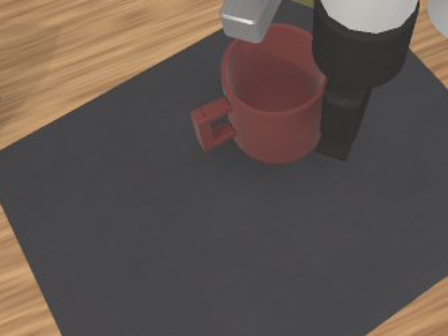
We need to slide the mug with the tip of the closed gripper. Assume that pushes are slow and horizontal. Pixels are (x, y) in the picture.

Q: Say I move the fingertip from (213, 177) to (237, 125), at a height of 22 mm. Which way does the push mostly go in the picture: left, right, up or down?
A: up

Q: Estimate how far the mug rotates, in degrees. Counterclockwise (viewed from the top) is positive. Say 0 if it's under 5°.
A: -27
